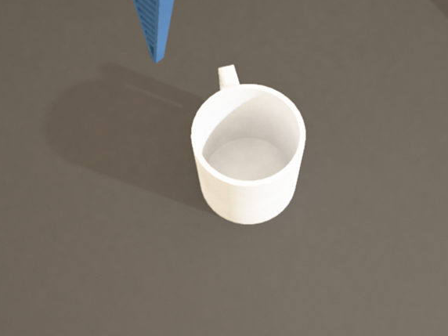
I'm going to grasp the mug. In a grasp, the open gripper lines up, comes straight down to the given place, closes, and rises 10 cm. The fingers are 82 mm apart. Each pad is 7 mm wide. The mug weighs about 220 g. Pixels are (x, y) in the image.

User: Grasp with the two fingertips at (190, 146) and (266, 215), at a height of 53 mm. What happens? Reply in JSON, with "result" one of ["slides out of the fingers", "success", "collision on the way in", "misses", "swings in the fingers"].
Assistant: {"result": "slides out of the fingers"}
